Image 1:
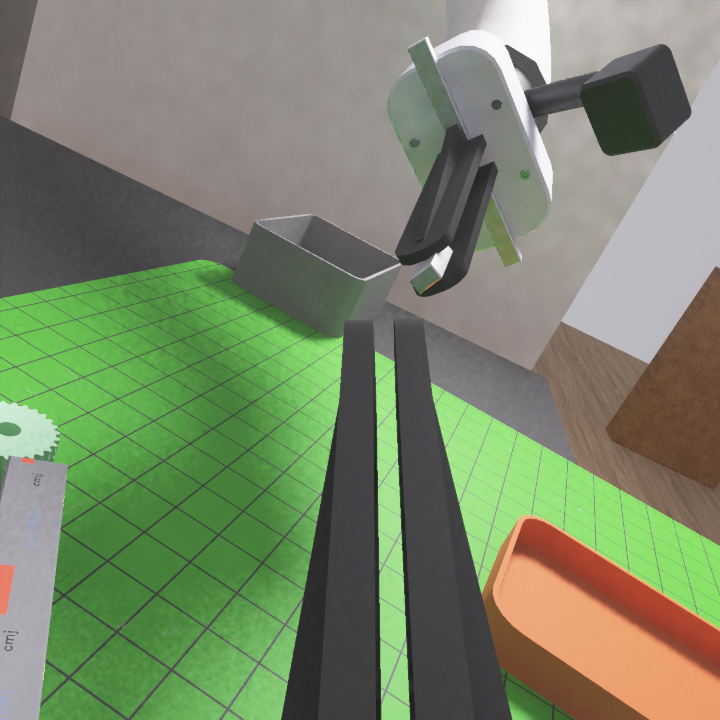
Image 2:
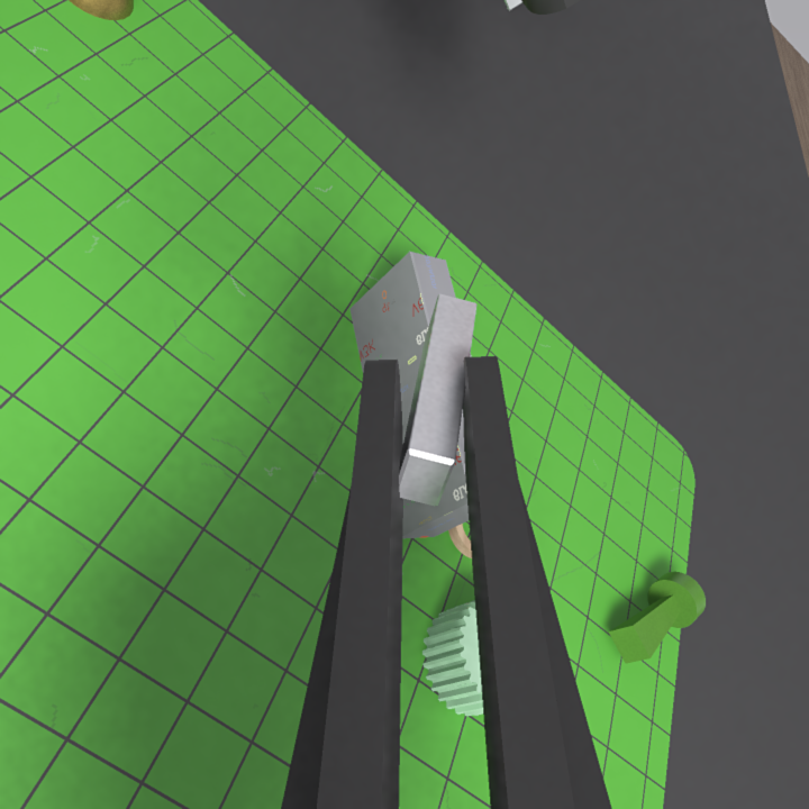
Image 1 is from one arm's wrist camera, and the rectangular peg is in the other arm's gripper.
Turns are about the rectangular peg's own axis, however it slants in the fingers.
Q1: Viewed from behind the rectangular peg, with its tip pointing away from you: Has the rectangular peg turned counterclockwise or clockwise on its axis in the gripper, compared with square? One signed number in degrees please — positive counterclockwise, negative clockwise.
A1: -15
